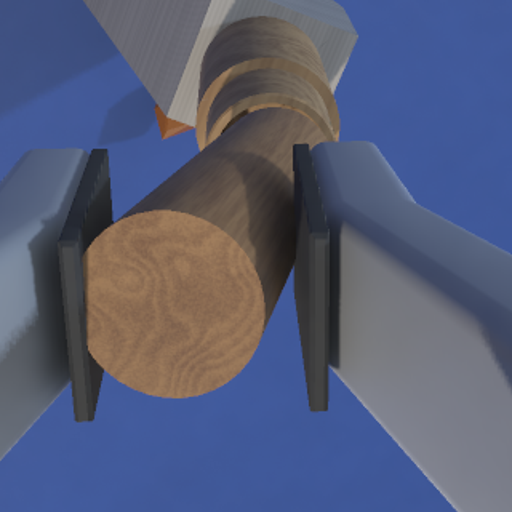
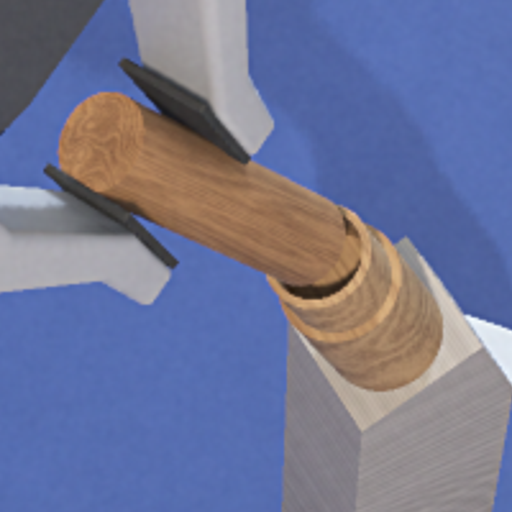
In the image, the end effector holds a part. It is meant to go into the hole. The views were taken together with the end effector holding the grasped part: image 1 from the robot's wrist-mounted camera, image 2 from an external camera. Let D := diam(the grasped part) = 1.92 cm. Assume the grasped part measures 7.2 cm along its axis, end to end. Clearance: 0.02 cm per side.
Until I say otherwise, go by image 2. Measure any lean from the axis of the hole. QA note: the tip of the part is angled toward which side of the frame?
Right

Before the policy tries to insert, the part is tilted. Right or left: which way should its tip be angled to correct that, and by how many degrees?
Left, 14 degrees

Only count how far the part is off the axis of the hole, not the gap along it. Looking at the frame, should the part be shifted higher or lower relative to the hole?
Lower

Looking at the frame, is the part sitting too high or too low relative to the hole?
Too high

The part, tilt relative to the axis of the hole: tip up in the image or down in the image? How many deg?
Up, 3 degrees

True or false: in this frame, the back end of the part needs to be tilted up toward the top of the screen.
True
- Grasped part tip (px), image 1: (275, 164)
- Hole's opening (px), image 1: (271, 157)
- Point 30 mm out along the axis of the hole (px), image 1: (280, 228)
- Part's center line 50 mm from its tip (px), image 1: (214, 245)
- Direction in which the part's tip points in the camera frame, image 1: [0.12, -0.19, 0.97]
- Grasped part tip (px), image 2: (304, 240)
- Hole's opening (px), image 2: (316, 254)
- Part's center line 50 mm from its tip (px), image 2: (168, 174)
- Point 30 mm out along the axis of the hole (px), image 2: (272, 203)
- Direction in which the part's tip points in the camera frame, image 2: [0.52, 0.29, 0.80]
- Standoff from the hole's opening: 6 mm
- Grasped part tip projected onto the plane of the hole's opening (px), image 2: (313, 250)
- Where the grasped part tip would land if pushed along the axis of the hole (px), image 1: (274, 151)
